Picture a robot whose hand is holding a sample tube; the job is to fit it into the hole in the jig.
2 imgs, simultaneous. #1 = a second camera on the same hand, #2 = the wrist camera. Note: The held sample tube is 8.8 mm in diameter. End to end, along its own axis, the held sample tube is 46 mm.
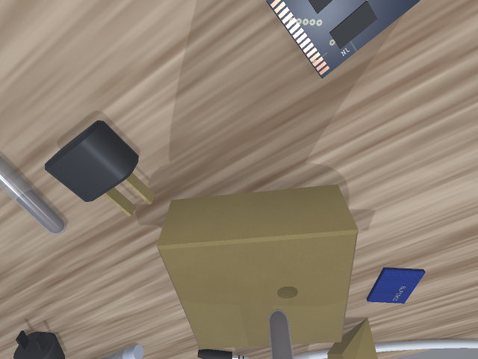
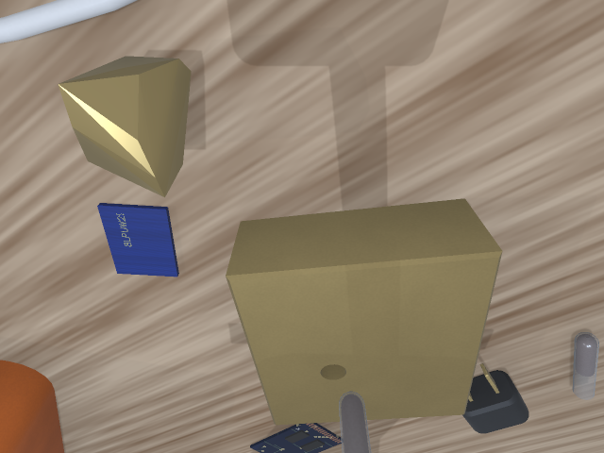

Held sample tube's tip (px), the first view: (277, 310)
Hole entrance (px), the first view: (287, 292)
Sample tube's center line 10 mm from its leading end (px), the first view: (279, 333)
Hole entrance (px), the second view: (333, 372)
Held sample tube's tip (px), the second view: (350, 393)
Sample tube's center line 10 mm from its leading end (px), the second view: (353, 422)
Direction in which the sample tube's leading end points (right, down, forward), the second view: [0.01, -0.56, 0.83]
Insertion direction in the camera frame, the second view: [0.01, -0.56, 0.83]
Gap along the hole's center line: 8 mm
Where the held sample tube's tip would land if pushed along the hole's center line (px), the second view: (348, 371)
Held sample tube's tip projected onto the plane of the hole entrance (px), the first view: (275, 293)
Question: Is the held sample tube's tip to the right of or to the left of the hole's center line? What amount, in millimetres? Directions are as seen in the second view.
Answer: 5 mm right
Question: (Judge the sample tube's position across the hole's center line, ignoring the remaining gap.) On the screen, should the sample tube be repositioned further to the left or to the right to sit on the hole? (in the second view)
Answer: It should be repositioned further to the left.
